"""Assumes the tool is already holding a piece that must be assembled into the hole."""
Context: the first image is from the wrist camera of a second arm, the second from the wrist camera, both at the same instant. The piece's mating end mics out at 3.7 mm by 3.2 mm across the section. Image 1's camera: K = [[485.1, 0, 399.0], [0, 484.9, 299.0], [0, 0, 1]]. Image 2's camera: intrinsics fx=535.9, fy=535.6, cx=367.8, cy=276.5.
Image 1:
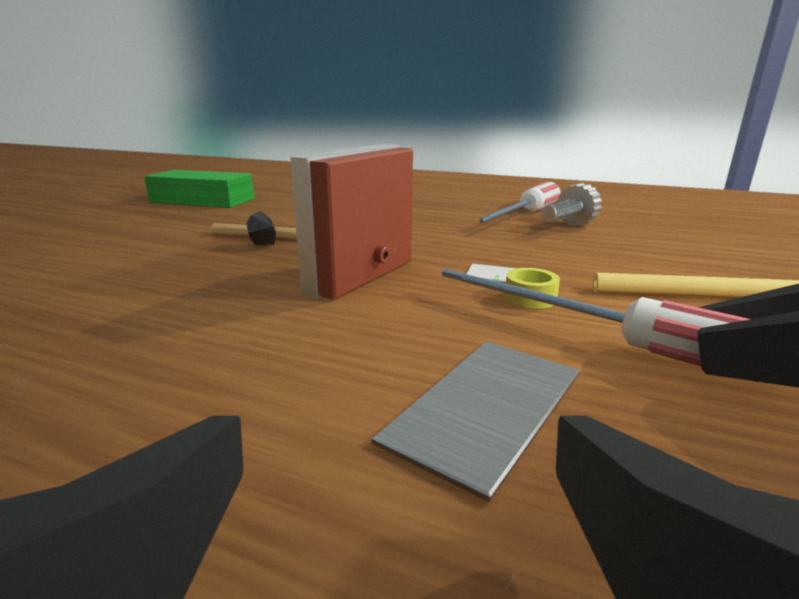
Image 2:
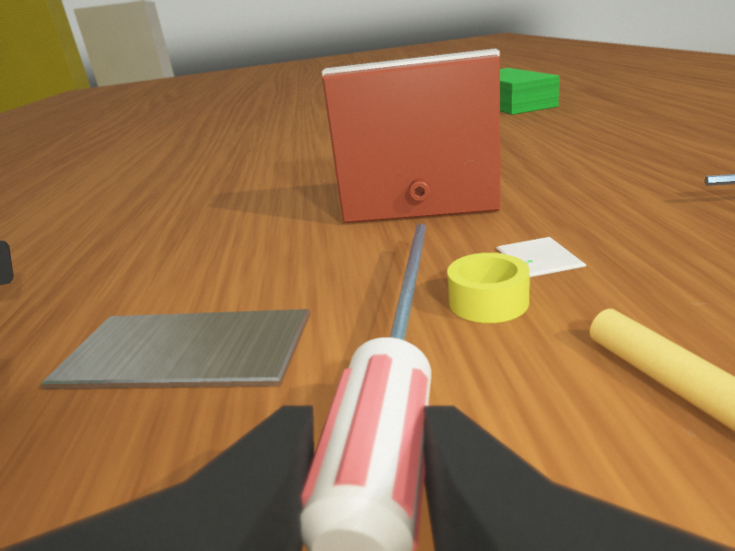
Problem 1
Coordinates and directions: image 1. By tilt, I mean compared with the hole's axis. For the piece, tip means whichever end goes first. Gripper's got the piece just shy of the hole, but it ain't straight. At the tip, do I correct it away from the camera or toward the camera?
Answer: Toward

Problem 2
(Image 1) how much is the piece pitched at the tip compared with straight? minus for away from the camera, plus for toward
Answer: -5°

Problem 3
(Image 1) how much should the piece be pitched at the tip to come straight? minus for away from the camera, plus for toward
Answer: +5°

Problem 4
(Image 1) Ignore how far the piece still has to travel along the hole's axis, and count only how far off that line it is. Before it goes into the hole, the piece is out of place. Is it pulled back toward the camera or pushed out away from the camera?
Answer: Pushed out

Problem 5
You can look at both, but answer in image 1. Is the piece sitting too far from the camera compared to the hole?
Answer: Yes

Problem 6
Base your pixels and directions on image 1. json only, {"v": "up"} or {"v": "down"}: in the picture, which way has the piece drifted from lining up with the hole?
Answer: {"v": "down"}

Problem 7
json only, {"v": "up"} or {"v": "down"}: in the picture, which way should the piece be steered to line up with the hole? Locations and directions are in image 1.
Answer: {"v": "up"}

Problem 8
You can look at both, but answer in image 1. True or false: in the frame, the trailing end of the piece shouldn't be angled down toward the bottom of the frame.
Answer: True
